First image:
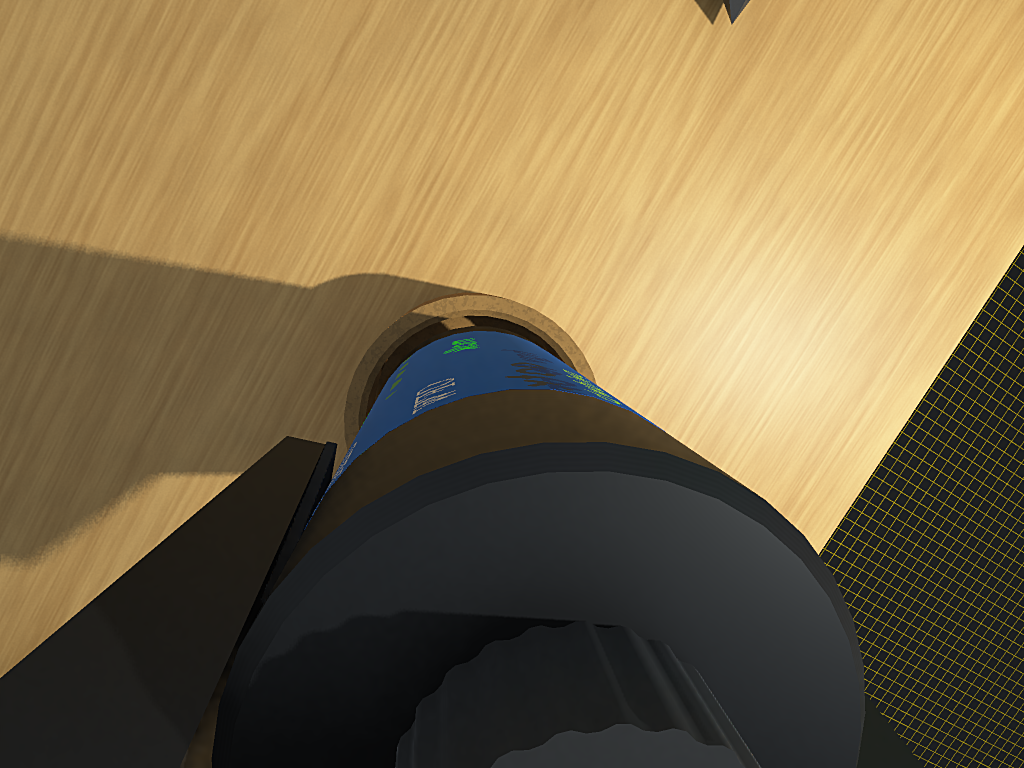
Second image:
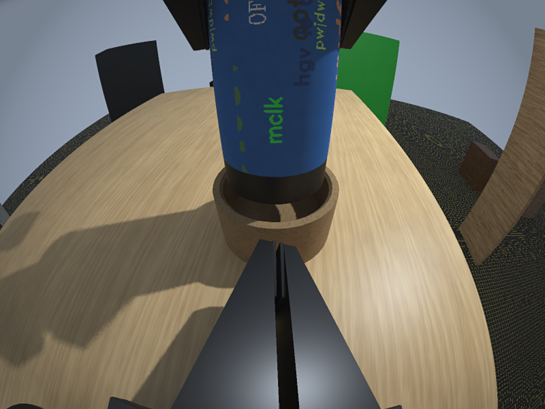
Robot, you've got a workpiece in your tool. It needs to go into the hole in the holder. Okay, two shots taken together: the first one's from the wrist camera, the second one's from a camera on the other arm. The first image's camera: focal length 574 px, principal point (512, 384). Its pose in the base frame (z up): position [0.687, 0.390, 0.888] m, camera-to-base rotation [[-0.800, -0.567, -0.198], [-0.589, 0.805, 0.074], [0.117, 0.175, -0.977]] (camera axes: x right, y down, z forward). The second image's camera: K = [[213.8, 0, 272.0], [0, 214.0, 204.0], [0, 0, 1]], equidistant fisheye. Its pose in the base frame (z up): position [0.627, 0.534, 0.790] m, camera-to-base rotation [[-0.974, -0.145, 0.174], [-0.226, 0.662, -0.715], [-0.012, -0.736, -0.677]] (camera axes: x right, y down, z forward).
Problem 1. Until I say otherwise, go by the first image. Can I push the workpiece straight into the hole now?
Yes. It's lined up and straight, so guide it straight in.

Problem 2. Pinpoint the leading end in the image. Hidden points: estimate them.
(477, 424)

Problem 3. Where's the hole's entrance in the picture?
(476, 425)

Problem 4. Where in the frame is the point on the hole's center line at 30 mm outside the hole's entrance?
(482, 451)

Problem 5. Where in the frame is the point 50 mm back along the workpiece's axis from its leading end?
(490, 476)

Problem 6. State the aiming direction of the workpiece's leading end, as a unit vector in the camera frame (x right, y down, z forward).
[-0.12, -0.18, 0.98]

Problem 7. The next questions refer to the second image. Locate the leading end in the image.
(275, 174)

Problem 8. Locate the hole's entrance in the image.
(275, 180)

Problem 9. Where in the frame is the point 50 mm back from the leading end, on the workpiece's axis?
(275, 99)

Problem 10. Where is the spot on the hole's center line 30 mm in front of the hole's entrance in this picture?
(275, 139)

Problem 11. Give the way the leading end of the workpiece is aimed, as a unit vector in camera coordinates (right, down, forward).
[0.01, 0.74, 0.68]

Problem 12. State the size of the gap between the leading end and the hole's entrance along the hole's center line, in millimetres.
4.3 mm

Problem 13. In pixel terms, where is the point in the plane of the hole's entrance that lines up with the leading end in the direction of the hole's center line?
(275, 179)

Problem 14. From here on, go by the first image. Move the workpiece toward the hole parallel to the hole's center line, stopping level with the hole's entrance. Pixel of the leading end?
(477, 421)
